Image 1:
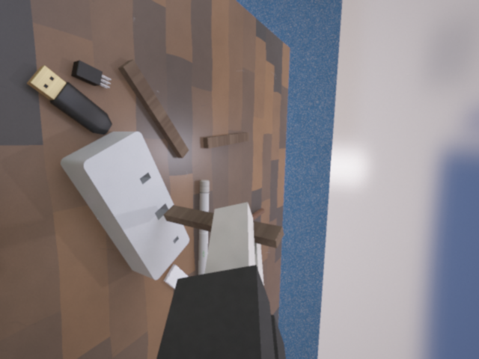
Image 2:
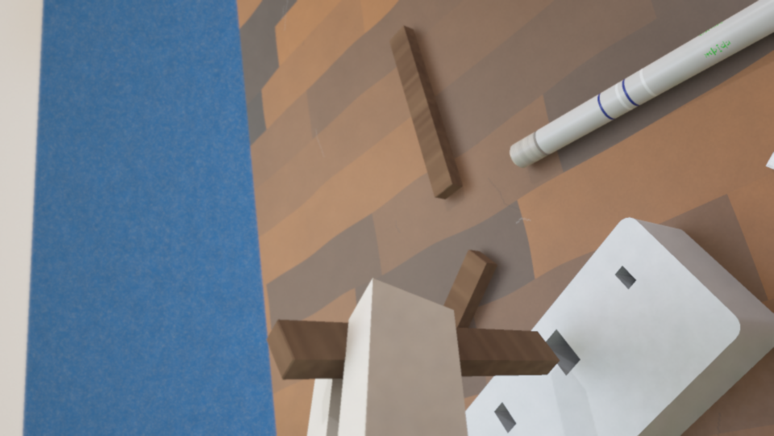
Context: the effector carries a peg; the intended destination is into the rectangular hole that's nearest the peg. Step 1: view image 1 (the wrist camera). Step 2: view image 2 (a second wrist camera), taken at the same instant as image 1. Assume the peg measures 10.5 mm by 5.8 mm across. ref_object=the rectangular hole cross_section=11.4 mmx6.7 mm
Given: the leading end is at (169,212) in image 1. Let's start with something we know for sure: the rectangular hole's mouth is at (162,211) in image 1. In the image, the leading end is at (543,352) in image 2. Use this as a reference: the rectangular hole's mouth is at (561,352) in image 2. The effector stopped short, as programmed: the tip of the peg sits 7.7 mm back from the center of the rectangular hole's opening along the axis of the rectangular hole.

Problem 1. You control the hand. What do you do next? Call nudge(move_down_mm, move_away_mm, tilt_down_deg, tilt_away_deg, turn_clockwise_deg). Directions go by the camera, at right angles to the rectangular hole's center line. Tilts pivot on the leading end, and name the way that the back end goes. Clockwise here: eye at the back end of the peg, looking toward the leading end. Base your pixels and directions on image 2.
nudge(-0.3, -0.2, 0, 0, 0)
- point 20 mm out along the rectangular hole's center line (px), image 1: (182,216)
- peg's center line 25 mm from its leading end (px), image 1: (197,219)
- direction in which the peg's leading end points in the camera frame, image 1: [-0.86, -0.09, 0.51]
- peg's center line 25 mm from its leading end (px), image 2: (479,351)
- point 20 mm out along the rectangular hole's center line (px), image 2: (513,351)
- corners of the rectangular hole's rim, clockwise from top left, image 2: (556,328), (580,359), (566,375), (542,344)
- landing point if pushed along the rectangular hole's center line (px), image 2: (560,353)
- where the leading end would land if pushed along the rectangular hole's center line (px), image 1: (161,211)
